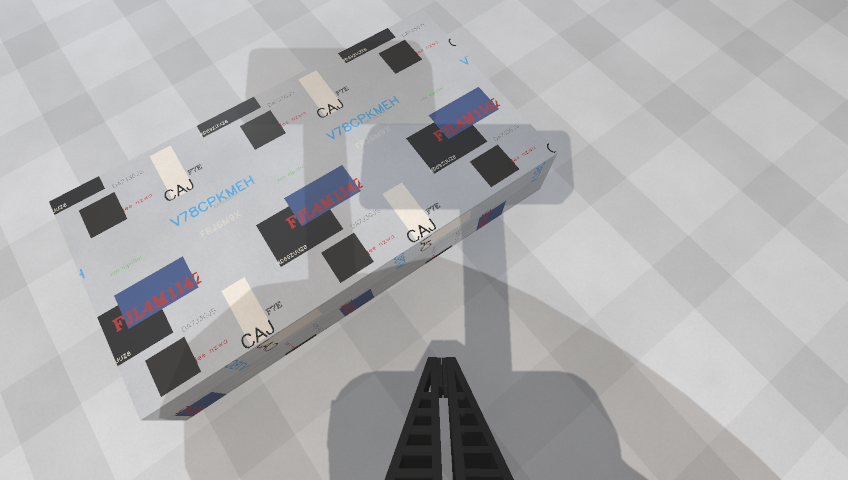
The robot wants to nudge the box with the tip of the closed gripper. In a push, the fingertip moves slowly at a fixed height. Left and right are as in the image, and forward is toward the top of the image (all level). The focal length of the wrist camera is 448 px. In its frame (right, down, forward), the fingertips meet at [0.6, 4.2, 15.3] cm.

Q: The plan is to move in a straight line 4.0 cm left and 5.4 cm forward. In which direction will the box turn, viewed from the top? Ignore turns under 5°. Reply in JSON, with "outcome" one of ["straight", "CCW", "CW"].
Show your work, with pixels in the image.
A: The push goes from [441, 362] to [334, 217].
In the image, it goes mostly up.
The center of mass is at [316, 194].
The push's line passes through the center of mass.
Pushing up, through the center of mass, slides it with almost no turn.
Answer: {"outcome": "straight"}
